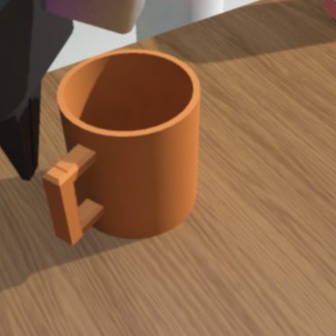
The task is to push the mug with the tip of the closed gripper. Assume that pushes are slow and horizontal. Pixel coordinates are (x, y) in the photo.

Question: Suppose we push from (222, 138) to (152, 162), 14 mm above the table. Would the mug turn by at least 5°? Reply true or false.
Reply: true
